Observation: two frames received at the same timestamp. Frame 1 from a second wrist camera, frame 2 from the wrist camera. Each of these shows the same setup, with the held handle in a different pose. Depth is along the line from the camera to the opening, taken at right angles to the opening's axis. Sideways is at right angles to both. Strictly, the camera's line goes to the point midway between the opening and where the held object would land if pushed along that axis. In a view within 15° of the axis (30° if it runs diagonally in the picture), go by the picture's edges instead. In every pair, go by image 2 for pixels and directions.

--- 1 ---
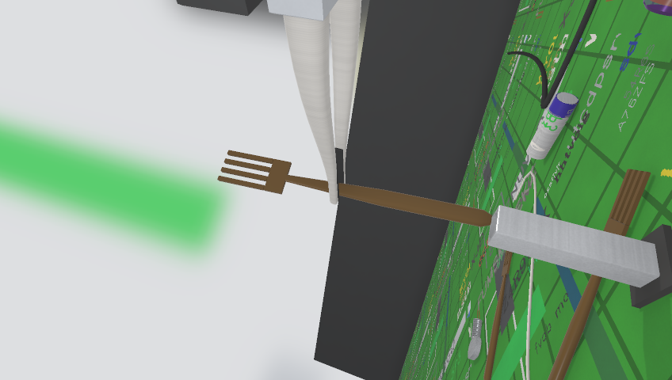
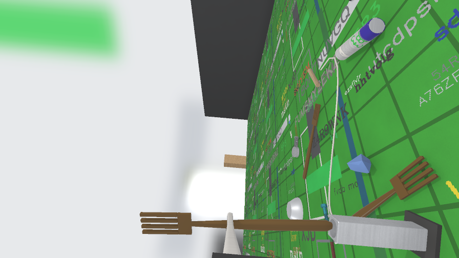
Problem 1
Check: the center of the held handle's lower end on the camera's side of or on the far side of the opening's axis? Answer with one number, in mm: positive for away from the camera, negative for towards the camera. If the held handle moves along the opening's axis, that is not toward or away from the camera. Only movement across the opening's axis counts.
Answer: -1
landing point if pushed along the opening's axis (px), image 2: (333, 225)
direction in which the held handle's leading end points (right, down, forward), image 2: [1.00, 0.01, 0.00]
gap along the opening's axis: 2 mm

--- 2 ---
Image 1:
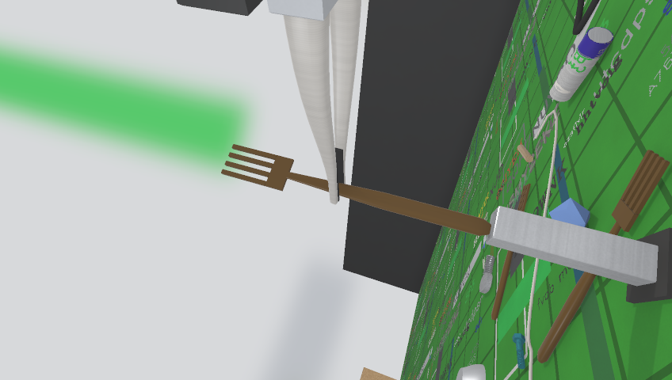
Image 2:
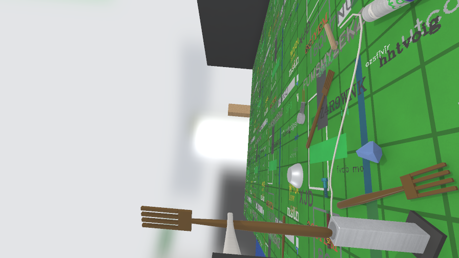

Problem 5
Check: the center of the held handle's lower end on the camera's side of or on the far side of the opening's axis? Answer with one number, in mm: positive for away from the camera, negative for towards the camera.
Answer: 2
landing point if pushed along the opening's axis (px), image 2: (331, 233)
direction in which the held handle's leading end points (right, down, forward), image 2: [1.00, 0.09, 0.00]
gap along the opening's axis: 0 mm

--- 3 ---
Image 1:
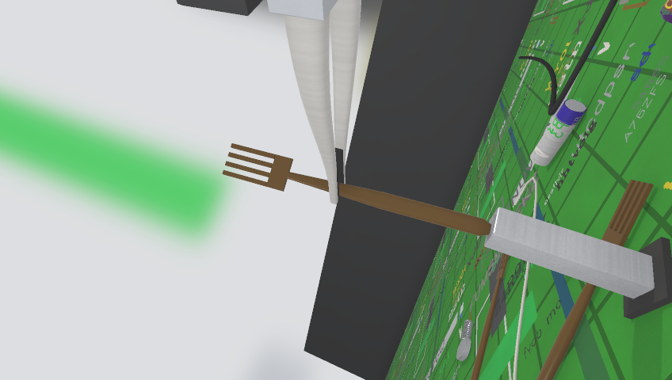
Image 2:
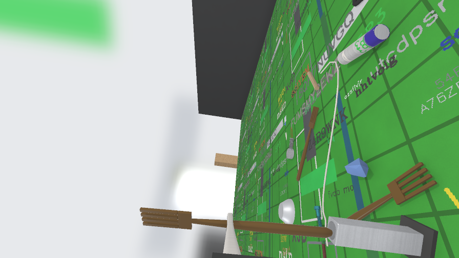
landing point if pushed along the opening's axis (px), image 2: (331, 233)
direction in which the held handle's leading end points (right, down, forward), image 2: [1.00, 0.09, 0.00]
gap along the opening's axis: 0 mm
